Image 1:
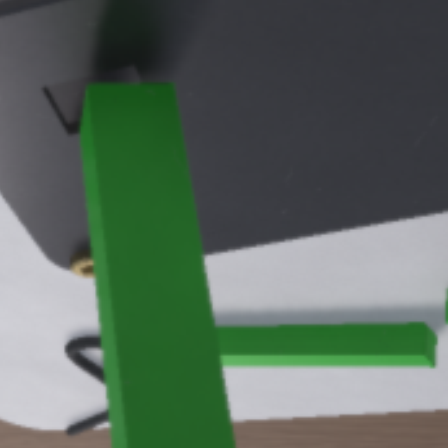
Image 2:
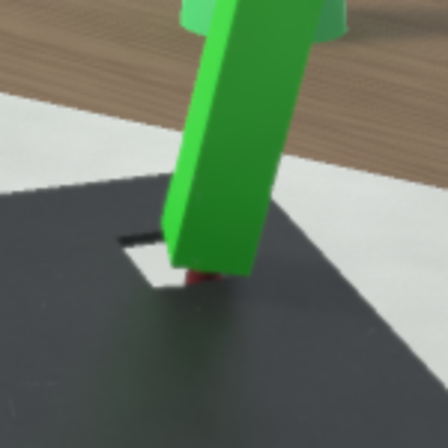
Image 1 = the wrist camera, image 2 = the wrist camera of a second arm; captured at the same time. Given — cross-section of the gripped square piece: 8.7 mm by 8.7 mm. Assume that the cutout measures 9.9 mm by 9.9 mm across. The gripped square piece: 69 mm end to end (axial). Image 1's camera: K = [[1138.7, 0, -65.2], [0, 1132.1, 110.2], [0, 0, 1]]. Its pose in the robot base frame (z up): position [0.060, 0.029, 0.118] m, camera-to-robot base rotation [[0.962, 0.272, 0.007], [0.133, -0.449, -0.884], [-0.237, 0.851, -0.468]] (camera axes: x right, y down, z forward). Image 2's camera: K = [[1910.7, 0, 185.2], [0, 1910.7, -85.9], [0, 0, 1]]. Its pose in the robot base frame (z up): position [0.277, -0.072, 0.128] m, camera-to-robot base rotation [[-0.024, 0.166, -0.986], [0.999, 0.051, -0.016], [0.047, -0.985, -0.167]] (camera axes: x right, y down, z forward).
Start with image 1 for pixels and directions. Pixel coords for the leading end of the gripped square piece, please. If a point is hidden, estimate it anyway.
[125, 107]
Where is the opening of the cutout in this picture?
[99, 102]
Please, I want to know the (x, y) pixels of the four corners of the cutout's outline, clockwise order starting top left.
[41, 87], [134, 65], [156, 116], [68, 135]
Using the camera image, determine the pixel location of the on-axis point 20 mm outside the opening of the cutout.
[118, 272]
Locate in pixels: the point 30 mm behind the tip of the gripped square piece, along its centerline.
[162, 382]
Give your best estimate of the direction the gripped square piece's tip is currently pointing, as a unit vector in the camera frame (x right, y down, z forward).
[-0.01, -0.80, 0.60]
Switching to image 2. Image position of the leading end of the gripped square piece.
[204, 250]
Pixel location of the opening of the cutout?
[174, 256]
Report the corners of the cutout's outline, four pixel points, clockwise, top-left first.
[115, 237], [193, 226], [235, 276], [155, 289]
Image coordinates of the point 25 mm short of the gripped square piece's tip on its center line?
[256, 47]
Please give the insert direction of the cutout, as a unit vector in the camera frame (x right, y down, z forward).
[-0.17, 0.91, 0.39]
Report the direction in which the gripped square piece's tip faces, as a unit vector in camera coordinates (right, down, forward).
[-0.21, 0.90, 0.38]
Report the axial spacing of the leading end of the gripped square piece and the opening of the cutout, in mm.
2.5 mm
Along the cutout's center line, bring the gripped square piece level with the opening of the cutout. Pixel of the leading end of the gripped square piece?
[200, 269]
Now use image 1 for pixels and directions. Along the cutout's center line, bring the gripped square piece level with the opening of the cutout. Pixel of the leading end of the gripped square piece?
[122, 87]
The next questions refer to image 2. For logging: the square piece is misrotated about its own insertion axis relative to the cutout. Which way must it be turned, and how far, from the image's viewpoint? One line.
counterclockwise 21 degrees
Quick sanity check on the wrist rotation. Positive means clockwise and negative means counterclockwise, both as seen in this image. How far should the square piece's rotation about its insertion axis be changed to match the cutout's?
-21°
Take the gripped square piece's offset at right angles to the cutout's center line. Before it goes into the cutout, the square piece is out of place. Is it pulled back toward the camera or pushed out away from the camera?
Pulled back
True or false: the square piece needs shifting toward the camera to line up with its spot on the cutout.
False
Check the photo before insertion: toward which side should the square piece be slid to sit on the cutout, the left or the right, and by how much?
The left, 3.0 mm
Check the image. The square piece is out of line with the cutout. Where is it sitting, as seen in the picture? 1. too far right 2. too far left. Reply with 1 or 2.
1
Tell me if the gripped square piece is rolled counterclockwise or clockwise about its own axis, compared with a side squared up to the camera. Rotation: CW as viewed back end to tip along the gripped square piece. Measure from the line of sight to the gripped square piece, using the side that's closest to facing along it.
Counterclockwise
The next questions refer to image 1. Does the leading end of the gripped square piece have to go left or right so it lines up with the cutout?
Left
